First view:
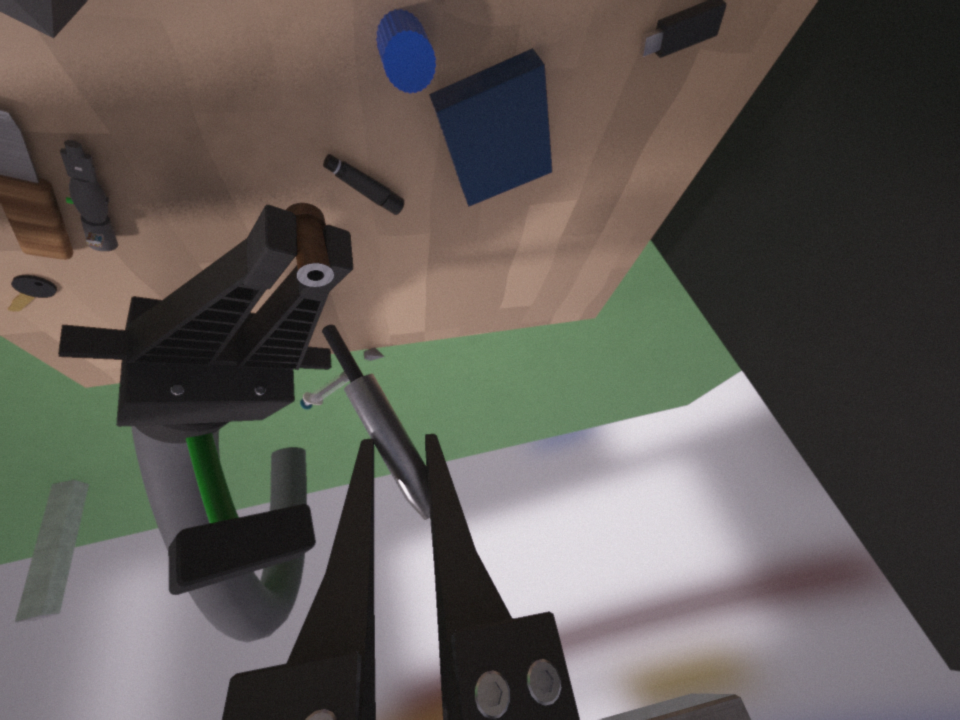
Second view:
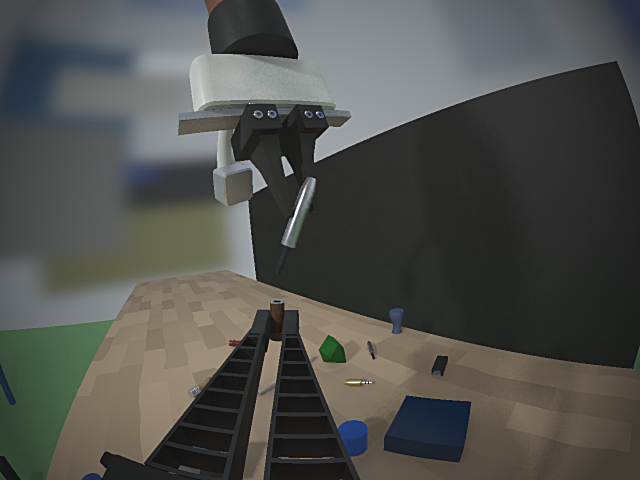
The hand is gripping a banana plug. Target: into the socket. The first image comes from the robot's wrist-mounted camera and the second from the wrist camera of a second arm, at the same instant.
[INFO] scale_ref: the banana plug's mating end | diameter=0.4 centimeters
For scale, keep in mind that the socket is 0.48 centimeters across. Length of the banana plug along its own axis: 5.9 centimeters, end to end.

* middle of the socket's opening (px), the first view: (315, 275)
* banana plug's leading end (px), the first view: (327, 327)
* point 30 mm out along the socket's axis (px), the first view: (332, 363)
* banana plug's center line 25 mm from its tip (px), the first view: (371, 403)
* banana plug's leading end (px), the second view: (278, 273)
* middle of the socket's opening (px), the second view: (277, 301)
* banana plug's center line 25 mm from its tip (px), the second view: (292, 234)
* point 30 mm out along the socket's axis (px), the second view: (275, 252)
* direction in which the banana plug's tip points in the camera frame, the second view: [-0.34, 0.94, 0.08]
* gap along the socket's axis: 17.2 mm
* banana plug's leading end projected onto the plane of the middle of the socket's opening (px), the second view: (279, 302)
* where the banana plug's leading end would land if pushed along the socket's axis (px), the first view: (318, 279)

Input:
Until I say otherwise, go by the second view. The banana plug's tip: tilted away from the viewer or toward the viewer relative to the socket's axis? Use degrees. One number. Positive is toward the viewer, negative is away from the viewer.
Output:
-6

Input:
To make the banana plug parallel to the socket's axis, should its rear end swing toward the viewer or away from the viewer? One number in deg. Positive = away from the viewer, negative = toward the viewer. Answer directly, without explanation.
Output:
6

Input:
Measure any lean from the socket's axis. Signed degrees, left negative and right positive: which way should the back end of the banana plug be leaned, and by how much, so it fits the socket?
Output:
-20°

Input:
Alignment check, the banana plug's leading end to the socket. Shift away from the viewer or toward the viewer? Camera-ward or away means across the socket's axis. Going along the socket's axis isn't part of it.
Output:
away

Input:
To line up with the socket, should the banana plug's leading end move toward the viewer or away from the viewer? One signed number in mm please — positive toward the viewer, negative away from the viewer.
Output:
-1.7
